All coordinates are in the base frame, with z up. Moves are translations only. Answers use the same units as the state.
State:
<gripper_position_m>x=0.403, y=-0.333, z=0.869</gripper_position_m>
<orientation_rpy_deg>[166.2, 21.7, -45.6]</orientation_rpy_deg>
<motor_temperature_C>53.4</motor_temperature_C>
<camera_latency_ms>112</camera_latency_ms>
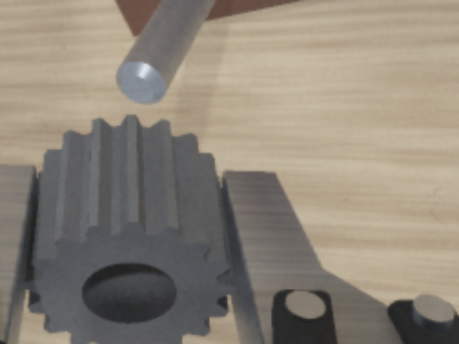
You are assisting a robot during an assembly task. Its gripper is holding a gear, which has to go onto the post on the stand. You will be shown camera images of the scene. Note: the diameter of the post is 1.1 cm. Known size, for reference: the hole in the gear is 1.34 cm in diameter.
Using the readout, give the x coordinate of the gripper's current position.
0.403
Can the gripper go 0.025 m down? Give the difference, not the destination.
x=0.000, y=0.000, z=-0.025
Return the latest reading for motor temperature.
53.4 C
